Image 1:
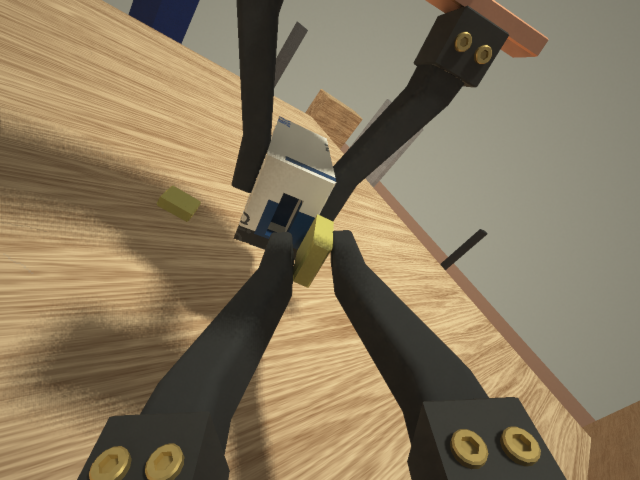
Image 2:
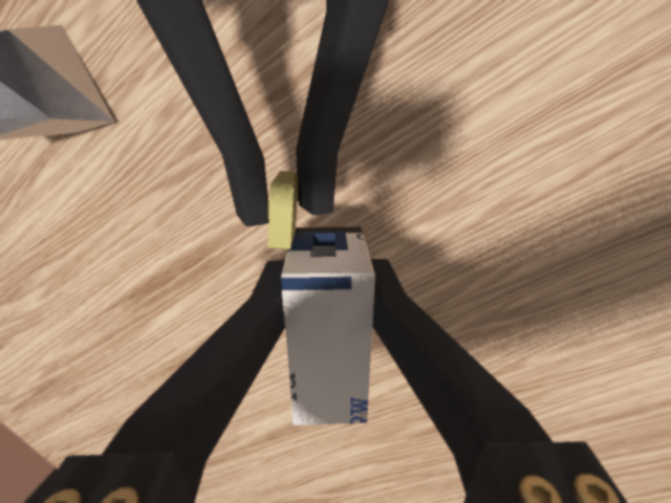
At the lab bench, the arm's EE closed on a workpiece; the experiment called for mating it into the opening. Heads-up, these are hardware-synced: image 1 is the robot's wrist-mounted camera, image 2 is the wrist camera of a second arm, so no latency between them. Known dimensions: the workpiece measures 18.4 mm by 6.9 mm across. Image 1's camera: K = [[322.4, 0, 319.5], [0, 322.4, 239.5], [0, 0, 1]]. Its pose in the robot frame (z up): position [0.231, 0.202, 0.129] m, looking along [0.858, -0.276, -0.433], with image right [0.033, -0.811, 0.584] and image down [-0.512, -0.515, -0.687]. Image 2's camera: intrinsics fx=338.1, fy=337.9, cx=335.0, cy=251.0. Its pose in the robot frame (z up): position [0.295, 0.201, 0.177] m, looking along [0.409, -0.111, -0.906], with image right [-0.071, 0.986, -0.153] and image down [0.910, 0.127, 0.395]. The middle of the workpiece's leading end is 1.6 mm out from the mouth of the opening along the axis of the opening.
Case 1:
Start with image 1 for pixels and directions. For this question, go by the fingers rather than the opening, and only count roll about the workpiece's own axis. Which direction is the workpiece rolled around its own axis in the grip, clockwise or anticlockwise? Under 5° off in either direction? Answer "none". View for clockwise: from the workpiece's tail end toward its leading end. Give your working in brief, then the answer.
Across its leading end, its midline runs from [309, 233] to [321, 238]
Square in the fingers, that would run from [308, 235] to [321, 236]
So it's rolled about 27° clockwise
So: Clockwise
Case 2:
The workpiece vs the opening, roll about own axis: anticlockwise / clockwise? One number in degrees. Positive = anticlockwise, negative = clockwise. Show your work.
Across its leading end, its midline runs from [309, 233] to [321, 238]
Matched to the opening, that would run from [308, 233] to [321, 238]
So it's rolled about 1° clockwise
So: -1
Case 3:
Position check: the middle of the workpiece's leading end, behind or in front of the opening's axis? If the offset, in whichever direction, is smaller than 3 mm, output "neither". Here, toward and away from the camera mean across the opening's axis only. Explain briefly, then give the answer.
Image 1: leading end at [315, 236], opening at [283, 218]
Image 2: leading end at [282, 238], opening at [323, 244]
Let g be the gap along the axis, d the offset away from image 1's camera, and s the offset to the right in image 1
s ≈ 12.2 mm
In image 1 it looks 5.4 mm out along the axis: 0.48 g + 0.88 d - 0.09 s = 5.4
In image 2 it looks 2.1 mm out along the axis: 0.91 g + 0.38 d - 0.15 s = 2.1
Solving: g = 1.6 mm, d = 6.5 mm
So: Behind
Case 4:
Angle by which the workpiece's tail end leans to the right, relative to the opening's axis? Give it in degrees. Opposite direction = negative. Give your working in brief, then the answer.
Leading end at [315, 236]
20 mm back along its center line: [310, 264]
If it were straight, that would be at [316, 266]
The difference has a component of 6.0 px to the left
At about 2.97 px/mm, that's 6.0 / 2.97 = 2.0 mm
Its tail end leans asin(2.0 / 20) = 6° that way, so its leading end points to the right
So: -6
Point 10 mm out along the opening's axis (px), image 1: [282, 231]
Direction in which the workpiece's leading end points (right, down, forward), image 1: [0.06, -0.49, 0.87]
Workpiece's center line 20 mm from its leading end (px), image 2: [285, 180]
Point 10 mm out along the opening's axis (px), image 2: [323, 216]
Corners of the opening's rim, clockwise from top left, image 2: [312, 233], [334, 233], [336, 256], [310, 257]
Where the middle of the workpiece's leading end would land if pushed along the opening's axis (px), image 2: [283, 243]
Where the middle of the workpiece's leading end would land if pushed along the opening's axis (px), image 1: [314, 233]
